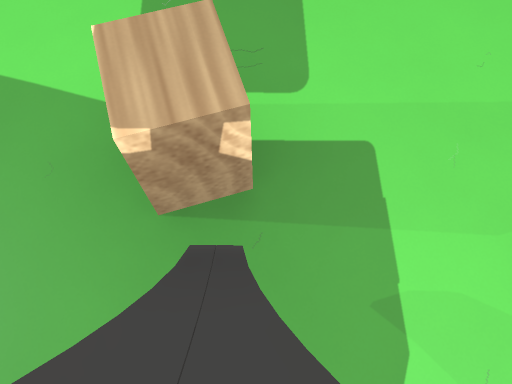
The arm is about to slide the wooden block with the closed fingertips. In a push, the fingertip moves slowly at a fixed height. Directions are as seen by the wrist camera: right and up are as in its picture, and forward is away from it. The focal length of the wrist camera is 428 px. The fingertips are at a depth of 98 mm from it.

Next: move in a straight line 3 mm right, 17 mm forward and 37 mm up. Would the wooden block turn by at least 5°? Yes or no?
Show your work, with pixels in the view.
The push goes from [217, 255] to [234, 107].
In the view, it goes mostly up.
The center of mass is at [182, 117].
The push's line passes right of the center of mass.
Pushing up, right of the center of mass, turns it counterclockwise.
Answer: Yes

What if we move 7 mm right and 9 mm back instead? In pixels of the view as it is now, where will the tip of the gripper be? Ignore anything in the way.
[248, 261]

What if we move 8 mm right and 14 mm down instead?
[250, 316]

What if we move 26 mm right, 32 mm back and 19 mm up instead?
[368, 165]

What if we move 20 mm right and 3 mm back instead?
[306, 257]
